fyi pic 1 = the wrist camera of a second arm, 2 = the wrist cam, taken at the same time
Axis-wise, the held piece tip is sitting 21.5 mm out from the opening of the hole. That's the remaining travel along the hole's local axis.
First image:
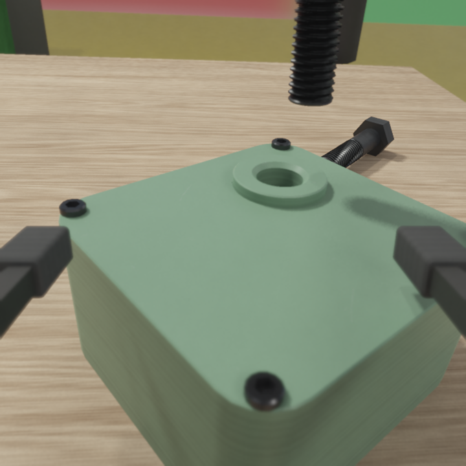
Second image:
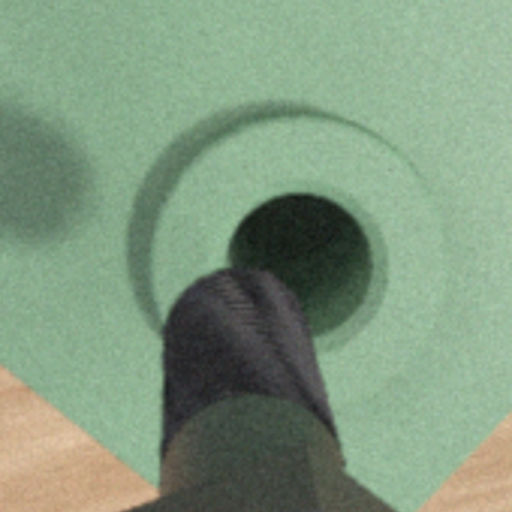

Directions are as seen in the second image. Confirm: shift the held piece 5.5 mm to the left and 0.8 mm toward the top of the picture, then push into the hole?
No. That move goes the wrong way. Tilt the held piece's rear end 2° to the left and 2° toward the top of the picture, pivoting on its tip. Move the held piece 5.5 mm to the right and 0.8 mm toward the top of the picture. Then slide it straight in.
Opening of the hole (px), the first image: [280, 173]
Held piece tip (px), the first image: [309, 100]
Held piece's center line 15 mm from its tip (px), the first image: [315, 39]
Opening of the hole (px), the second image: [299, 270]
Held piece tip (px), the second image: [236, 337]
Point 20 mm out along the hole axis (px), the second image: [305, 323]
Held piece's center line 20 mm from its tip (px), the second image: [245, 420]
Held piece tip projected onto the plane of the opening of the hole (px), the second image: [238, 279]
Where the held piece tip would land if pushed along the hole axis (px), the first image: [299, 174]
